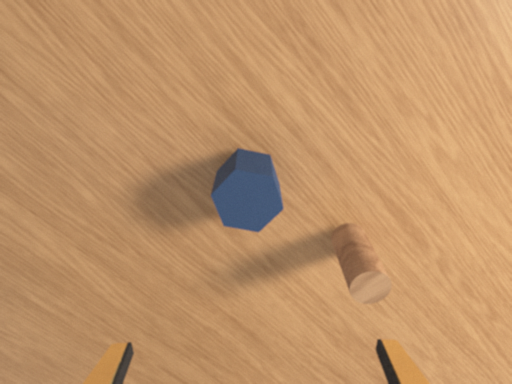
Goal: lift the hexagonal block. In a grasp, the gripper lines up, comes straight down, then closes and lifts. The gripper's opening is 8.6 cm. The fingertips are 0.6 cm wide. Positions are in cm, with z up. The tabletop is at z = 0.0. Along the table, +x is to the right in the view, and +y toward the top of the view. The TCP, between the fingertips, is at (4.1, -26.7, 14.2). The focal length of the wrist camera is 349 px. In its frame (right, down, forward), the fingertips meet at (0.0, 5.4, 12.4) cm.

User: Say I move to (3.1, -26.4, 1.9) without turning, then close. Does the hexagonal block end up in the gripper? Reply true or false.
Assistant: true

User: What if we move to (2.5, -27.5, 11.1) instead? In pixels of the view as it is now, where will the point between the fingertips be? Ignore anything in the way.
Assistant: (219, 299)

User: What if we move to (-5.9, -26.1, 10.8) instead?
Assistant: (24, 270)

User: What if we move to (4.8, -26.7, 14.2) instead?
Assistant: (276, 345)

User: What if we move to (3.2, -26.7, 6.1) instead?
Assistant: (238, 226)
